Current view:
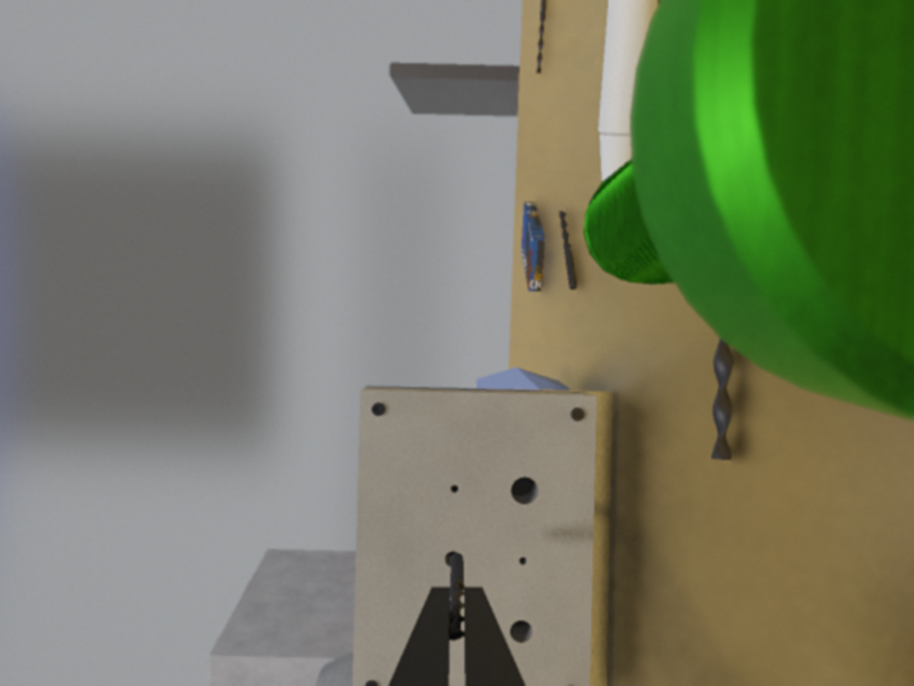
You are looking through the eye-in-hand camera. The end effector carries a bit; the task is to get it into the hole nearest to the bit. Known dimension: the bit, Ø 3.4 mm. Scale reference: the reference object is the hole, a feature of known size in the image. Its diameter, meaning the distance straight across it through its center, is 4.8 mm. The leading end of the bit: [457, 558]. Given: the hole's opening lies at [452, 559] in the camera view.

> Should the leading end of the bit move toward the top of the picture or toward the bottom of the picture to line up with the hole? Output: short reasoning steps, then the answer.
Leading end at [457, 558], hole at [452, 559]
Gap along the axis ≈ 25.2 mm
Pushed straight in, it lands at [457, 536]
Its miss has a component of 22.8 px toward the top of the picture
Scale that way ≈ 3.44 px/mm
Offset = 22.8 / 3.44 = 6.6 mm
=> Down

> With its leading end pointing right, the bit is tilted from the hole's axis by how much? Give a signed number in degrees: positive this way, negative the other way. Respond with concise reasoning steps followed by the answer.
Leading end at [457, 558]
50 mm back along its center line: [457, 624]
If it were straight, that would be at [457, 624]
The difference has a component of 0.1 px left
At about 5.08 px/mm, that's 0.1 / 5.08 = 0.0 mm
Its rear end leans asin(0.0 / 50) = 0° that way
=> 0
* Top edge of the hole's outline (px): [452, 551]
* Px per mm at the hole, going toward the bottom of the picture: 3.4
